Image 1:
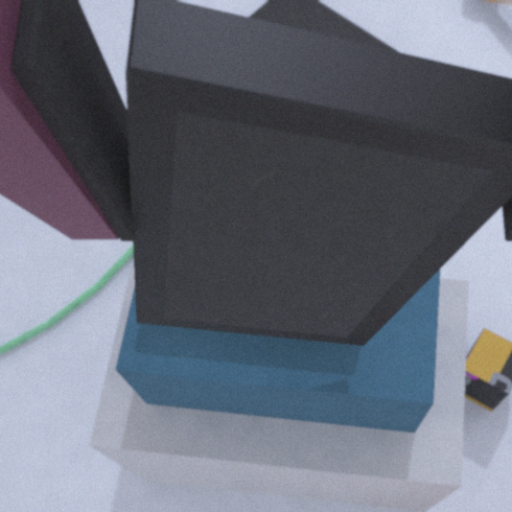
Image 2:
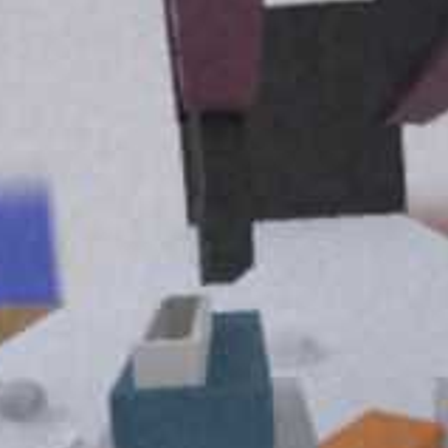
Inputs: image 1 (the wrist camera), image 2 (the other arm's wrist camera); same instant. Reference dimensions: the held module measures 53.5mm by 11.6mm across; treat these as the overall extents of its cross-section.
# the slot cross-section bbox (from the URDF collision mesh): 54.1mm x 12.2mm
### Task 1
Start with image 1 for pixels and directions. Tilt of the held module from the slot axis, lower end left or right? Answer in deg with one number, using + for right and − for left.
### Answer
-14
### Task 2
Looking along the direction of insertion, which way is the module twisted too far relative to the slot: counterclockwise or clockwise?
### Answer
counterclockwise
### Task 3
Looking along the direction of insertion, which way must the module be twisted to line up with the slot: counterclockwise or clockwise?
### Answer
clockwise
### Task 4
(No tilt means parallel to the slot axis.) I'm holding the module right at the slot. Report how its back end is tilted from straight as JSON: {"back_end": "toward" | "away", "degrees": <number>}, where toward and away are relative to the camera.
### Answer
{"back_end": "toward", "degrees": 5}
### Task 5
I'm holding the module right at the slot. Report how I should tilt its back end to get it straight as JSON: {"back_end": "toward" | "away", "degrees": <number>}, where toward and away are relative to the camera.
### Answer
{"back_end": "away", "degrees": 5}
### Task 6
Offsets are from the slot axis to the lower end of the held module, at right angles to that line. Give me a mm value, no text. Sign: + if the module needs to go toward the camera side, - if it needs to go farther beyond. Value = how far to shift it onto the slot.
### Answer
-14.7
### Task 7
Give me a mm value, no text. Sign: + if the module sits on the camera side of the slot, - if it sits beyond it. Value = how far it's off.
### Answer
14.7
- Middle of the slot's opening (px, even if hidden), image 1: (255, 276)
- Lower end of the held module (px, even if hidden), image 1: (256, 313)
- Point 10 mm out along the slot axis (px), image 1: (252, 257)
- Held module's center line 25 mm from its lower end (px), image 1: (276, 265)
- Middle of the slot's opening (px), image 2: (175, 315)
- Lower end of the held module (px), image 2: (223, 277)
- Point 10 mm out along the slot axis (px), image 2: (173, 280)
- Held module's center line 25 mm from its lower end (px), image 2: (218, 192)
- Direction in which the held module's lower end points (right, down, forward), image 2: [0.04, 0.99, -0.12]
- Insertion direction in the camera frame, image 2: [0.09, 0.99, 0.14]
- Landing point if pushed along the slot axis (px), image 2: (226, 309)
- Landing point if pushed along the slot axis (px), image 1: (259, 329)
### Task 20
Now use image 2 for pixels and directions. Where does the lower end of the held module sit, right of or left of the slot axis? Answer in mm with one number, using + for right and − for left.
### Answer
+14.7
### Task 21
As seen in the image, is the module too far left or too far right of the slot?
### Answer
Too far right
